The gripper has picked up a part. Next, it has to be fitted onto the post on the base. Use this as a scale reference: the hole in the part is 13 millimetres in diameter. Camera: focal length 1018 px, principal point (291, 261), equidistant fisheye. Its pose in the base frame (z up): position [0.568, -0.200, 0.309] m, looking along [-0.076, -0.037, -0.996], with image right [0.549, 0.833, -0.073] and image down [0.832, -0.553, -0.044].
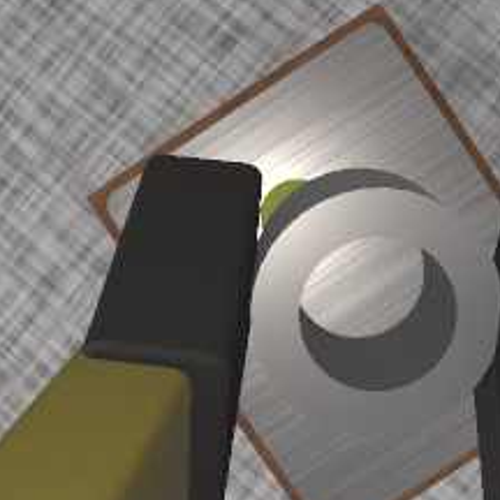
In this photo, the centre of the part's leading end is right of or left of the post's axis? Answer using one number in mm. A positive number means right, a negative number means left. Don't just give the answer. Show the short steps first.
Leading end at (358, 273), post at (297, 216)
Gap along the axis ≈ 27.7 mm
Pushed straight on, it lands at (345, 258)
Its miss has a component of 48.4 px right
Scale that way ≈ 8.02 px/mm
Offset = 48.4 / 8.02 = 6.0 mm
Final answer: 6.0
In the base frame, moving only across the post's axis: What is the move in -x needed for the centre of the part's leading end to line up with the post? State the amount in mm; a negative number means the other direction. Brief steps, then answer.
Move right ≈ -6.0 mm, along [0.55, 0.83, -0.07]
Move down in the image ≈ -5.2 mm, along [0.83, -0.55, -0.10]
x: -6.0 × 0.55 + -5.2 × 0.83 = -7.6 mm
Final answer: 7.6
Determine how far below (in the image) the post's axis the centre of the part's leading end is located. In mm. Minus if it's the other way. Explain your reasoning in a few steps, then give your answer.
Leading end at (358, 273), post at (297, 216)
Gap along the axis ≈ 27.7 mm
Pushed straight on, it lands at (345, 258)
Its miss has a component of 42.0 px down in the image
Scale that way ≈ 8.01 px/mm
Offset = 42.0 / 8.01 = 5.2 mm
Final answer: 5.2
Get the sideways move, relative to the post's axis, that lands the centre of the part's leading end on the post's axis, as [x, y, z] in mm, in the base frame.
[-7.7, -2.1, 0.9]
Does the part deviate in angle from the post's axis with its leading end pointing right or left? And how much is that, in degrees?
2° left
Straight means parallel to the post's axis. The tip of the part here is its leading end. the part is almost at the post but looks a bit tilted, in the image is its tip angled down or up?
its tip is angled up.
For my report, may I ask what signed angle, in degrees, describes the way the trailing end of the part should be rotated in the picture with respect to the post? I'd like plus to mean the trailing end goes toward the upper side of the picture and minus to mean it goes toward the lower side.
+7°
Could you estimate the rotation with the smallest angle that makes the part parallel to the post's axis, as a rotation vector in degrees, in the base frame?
[-2, -7, 0]
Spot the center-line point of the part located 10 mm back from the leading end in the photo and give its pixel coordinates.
(369, 295)
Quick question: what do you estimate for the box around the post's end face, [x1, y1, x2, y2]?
[259, 178, 334, 253]
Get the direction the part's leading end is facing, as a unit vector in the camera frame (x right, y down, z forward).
[-0.03, -0.18, 0.98]
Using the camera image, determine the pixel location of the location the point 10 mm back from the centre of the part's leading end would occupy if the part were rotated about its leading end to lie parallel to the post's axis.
(365, 281)
